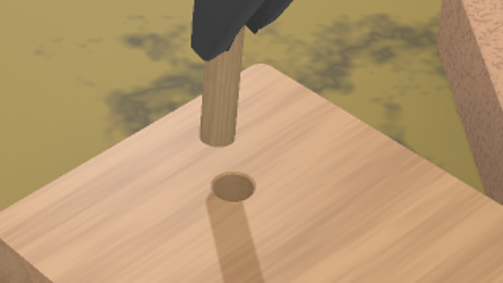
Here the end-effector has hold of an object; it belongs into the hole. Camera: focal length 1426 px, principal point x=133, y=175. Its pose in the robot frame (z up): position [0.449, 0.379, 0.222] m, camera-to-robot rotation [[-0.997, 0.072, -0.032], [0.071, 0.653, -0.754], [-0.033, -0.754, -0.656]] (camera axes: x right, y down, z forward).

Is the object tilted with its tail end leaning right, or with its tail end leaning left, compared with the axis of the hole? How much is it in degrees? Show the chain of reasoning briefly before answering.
Tip at x=217, y=137
20 mm back along its center line: x=223, y=54
If it were straight, that would be at x=217, y=61
The difference has a component of 6.2 px right
At about 4.92 px/mm, that's 6.2 / 4.92 = 1.3 mm
Its tail end leans asin(1.3 / 20) = 4° that way, so its tip points left
So: Right, 4 degrees
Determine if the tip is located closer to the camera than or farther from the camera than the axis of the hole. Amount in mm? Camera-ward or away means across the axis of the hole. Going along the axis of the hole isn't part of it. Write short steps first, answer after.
Tip at x=217, y=137, hole at x=233, y=186
Gap along the axis ≈ 6.9 mm
Pushed straight in, it lands at x=216, y=162
Its miss has a component of 23.9 px farther from the camera
Scale that way ≈ 3.07 px/mm
Offset = 23.9 / 3.07 = 7.8 mm
So: Farther, 7.8 mm
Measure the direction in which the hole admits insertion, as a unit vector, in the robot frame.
[0.00, 0.00, -1.00]
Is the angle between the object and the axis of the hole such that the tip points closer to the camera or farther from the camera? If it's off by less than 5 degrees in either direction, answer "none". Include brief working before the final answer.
If it were straight, the object would be seen about 50° from end-on
It's seen about 58° from end-on
Its tail end leans 58 - 50 = 8° farther from the camera, so its tip points closer to the camera
So: Closer
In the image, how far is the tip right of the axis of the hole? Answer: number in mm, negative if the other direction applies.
-3.6
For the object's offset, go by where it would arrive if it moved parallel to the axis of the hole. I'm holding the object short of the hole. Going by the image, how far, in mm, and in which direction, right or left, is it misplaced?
3.6 mm, left
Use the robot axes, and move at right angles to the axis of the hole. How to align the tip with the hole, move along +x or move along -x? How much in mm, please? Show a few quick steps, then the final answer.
Move right ≈ 3.6 mm, along [-0.99, 0.13, 0.00]
Move farther from the camera ≈ -7.8 mm, along [-0.13, -0.99, 0.00]
x: 3.6 × -0.99 + -7.8 × -0.13 = -2.6 mm
So: -x, 2.6 mm
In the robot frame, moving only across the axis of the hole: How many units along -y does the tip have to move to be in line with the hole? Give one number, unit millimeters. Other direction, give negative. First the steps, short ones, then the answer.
Move right ≈ 3.6 mm, along [-0.99, 0.13, 0.00]
Move farther from the camera ≈ -7.8 mm, along [-0.13, -0.99, 0.00]
y: 3.6 × 0.13 + -7.8 × -0.99 = 8.2 mm
So: -8.2
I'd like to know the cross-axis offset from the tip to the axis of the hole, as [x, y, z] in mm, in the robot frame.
[-2.6, 8.2, 0.0]
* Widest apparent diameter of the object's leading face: 35 px
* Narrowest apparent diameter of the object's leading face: 19 px
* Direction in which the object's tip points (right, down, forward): [-0.04, 0.83, 0.55]
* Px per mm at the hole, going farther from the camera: 3.1
